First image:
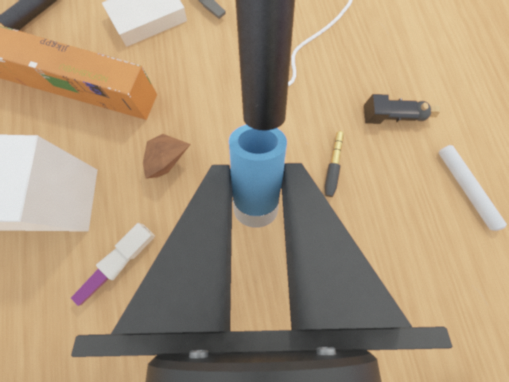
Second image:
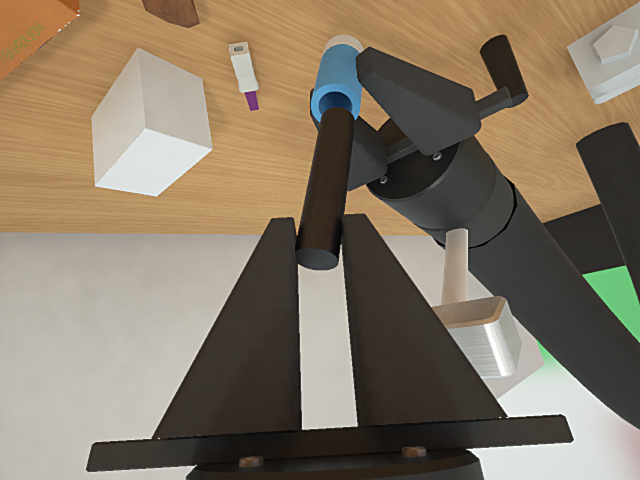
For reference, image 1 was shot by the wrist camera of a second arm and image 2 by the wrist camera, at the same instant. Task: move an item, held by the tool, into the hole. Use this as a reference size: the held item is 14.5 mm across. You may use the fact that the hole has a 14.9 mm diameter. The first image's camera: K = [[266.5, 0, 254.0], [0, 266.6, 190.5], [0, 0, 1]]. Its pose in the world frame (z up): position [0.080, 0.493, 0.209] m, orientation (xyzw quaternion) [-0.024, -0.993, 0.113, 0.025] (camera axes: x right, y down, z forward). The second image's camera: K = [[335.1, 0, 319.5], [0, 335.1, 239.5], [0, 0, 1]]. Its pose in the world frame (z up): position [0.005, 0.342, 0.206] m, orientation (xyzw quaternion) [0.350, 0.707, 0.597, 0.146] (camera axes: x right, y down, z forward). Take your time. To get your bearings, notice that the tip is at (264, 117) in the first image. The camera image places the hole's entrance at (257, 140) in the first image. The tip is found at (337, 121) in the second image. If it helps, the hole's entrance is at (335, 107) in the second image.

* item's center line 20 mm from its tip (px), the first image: (264, 56)
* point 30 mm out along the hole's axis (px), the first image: (260, 56)
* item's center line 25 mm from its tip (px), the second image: (330, 165)
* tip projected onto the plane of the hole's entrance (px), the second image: (340, 106)
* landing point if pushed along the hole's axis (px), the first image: (263, 142)

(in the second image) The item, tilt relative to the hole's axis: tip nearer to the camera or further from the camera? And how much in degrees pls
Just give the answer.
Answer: 3° nearer

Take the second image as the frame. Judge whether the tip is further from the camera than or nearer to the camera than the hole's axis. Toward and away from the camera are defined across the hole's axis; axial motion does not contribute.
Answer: nearer

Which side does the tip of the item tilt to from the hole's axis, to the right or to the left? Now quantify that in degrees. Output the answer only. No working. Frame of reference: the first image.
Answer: 2° right

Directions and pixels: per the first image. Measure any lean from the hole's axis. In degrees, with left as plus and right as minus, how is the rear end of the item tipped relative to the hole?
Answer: +2°
